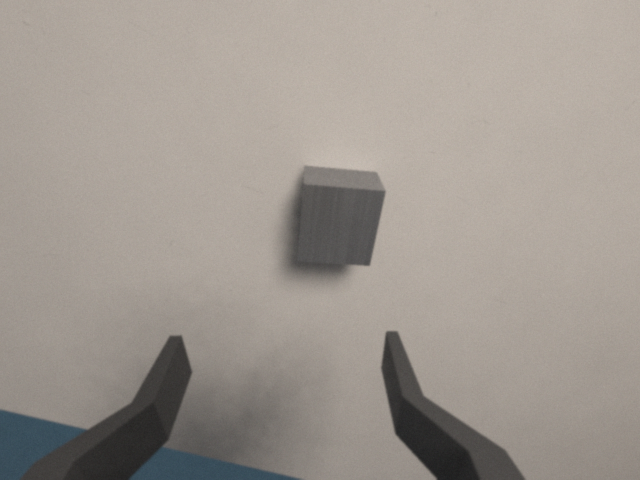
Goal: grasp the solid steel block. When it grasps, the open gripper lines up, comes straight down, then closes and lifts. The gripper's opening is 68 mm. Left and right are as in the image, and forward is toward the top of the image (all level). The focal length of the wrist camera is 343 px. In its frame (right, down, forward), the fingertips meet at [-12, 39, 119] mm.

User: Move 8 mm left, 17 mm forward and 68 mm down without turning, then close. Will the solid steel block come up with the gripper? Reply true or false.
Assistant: false
